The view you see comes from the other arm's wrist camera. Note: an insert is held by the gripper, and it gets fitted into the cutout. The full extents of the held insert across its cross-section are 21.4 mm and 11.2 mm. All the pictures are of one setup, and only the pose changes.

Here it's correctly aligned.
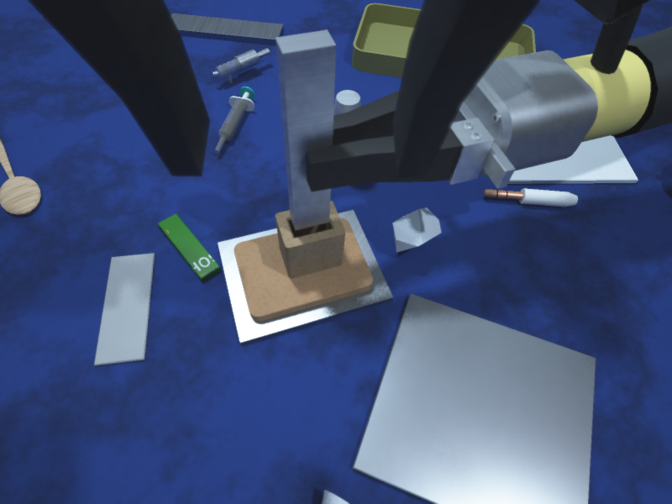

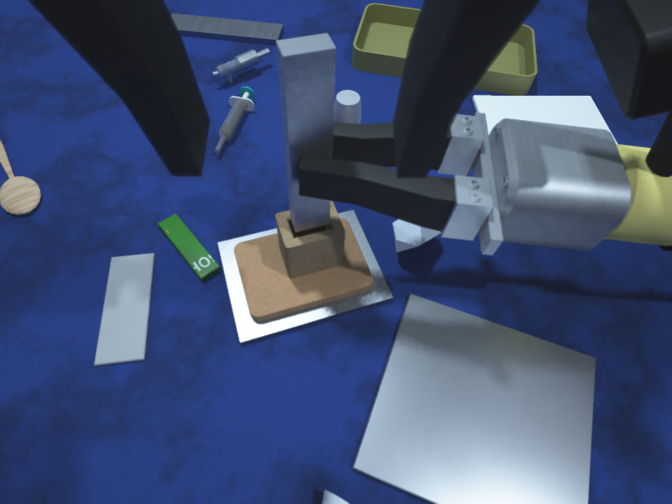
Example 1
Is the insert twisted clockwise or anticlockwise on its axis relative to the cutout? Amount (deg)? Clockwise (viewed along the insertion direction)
0°
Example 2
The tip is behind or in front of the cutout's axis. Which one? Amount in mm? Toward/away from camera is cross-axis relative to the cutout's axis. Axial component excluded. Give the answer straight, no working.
in front, 0.5 mm
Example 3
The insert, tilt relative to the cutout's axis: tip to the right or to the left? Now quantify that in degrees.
0°
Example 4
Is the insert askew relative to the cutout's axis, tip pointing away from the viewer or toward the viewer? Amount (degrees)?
0°
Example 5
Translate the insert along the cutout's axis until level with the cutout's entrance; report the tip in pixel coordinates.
[310, 224]
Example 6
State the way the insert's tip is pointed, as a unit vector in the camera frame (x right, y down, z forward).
[-0.03, 0.56, 0.83]

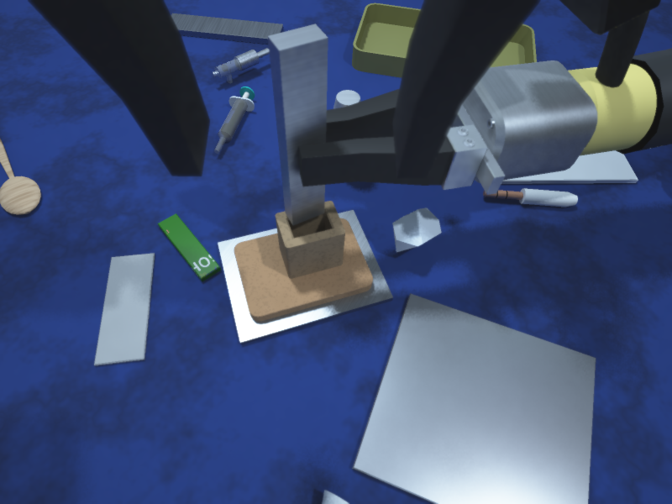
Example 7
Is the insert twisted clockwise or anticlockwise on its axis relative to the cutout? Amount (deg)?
anticlockwise, 10°
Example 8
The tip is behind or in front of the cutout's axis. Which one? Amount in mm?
behind, 6.5 mm
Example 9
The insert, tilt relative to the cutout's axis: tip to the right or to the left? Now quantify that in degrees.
0°
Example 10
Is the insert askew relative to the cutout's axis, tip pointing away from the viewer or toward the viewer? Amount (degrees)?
0°
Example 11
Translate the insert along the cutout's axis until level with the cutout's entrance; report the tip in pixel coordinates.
[304, 215]
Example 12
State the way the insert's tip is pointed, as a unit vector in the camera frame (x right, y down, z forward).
[-0.04, 0.55, 0.83]

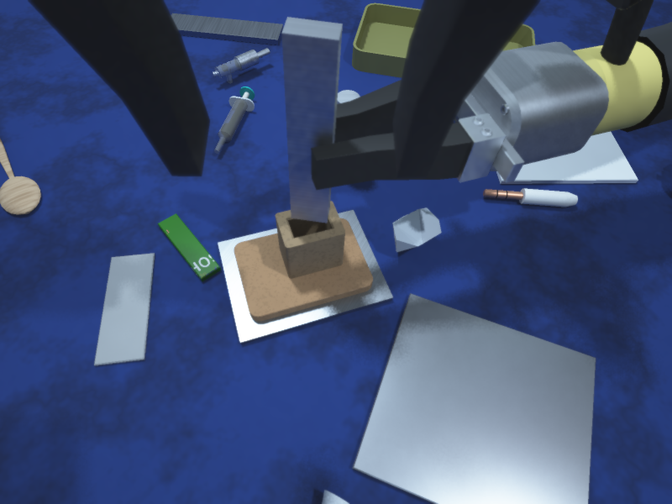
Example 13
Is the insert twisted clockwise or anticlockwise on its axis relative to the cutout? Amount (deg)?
clockwise, 26°
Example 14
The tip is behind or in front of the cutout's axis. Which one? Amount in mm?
in front, 0.2 mm
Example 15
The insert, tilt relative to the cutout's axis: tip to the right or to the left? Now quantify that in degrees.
left, 1°
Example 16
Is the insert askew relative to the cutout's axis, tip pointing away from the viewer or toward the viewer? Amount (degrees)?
away, 1°
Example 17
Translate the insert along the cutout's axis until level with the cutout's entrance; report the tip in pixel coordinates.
[310, 223]
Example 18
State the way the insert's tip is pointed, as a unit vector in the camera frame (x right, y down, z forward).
[-0.06, 0.54, 0.84]

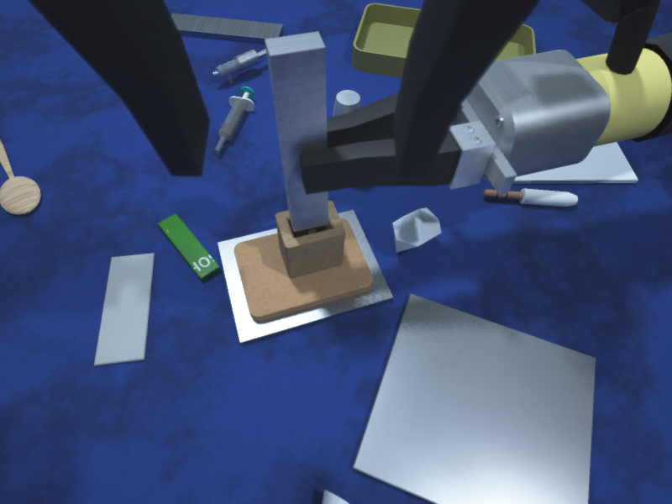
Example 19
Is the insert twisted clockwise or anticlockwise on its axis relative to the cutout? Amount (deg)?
clockwise, 3°
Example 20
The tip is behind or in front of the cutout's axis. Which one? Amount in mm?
in front, 2.2 mm
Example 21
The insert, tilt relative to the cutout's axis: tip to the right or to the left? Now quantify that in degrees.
right, 2°
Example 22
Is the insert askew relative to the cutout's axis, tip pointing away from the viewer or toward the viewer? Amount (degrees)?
0°
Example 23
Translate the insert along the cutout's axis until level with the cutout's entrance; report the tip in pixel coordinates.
[309, 226]
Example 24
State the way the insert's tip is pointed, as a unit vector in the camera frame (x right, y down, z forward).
[0.00, 0.55, 0.84]

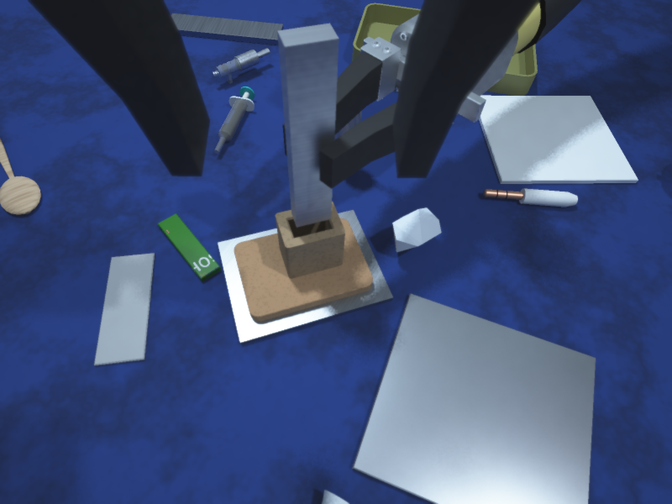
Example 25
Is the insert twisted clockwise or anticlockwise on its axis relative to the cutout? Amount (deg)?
0°
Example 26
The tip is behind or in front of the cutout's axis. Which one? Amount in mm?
behind, 0.4 mm
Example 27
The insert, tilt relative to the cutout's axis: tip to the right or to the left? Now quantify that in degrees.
0°
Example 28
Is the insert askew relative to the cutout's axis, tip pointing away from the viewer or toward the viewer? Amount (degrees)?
0°
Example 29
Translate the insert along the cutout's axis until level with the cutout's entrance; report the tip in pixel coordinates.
[311, 222]
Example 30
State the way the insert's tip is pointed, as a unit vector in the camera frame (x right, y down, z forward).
[-0.04, 0.55, 0.83]

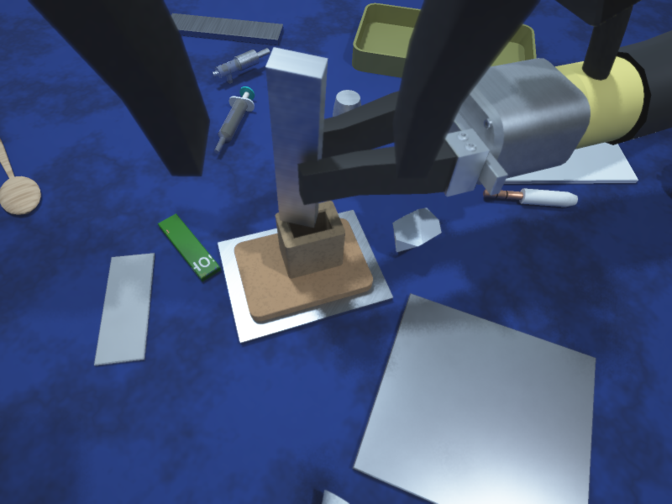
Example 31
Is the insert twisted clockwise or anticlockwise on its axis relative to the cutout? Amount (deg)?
clockwise, 30°
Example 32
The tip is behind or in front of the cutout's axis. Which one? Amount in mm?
behind, 3.1 mm
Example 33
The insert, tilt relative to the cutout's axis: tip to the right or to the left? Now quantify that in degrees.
left, 1°
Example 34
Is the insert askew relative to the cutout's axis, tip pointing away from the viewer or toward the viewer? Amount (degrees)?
away, 7°
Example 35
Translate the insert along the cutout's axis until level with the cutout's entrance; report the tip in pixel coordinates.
[299, 219]
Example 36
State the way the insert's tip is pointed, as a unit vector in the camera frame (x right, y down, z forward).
[-0.07, 0.44, 0.89]

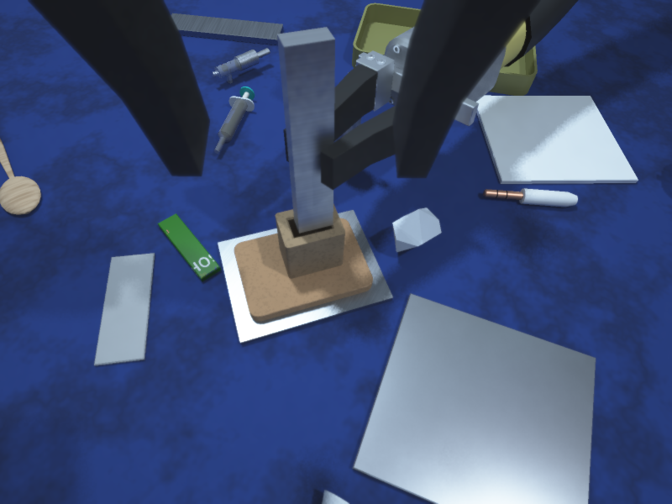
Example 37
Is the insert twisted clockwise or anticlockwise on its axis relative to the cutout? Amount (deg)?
0°
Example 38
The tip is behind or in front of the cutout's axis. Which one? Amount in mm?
in front, 0.2 mm
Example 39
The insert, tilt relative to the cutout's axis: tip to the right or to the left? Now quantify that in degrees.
right, 1°
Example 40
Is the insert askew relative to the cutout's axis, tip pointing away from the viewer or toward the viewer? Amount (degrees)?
toward, 5°
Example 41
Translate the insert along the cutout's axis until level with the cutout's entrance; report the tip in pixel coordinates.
[313, 223]
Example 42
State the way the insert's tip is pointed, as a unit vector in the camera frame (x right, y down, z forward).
[-0.01, 0.62, 0.78]
